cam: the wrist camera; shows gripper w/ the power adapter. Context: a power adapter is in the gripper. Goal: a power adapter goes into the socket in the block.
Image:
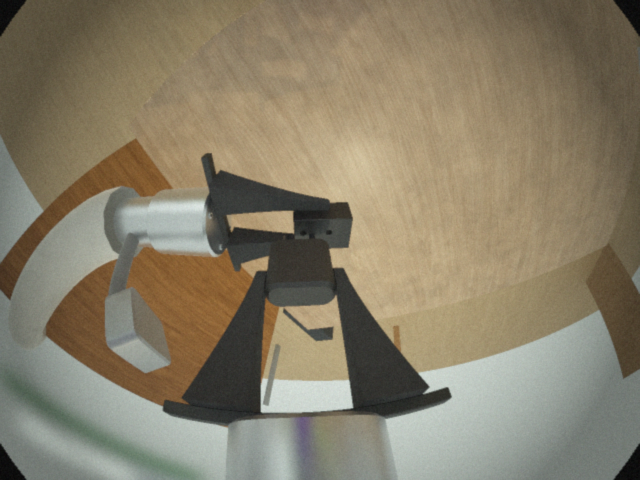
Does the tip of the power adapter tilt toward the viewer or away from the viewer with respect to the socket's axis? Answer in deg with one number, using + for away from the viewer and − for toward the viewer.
5
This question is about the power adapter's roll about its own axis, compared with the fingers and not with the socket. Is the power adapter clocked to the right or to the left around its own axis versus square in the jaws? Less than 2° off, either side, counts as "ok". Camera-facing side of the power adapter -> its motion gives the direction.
ok
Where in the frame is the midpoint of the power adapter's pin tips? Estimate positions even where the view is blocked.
(299, 236)
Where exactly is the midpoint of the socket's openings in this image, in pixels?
(316, 233)
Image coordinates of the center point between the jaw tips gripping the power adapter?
(300, 272)
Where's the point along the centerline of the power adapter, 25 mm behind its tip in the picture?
(299, 258)
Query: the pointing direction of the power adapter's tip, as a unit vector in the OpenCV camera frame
[-0.08, -0.62, 0.78]
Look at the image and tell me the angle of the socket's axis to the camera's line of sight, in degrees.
42
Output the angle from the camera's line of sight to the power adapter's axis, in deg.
38
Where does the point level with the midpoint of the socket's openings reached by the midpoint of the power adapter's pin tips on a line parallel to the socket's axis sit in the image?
(299, 235)
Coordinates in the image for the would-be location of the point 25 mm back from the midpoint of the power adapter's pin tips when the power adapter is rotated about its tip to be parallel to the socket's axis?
(299, 260)
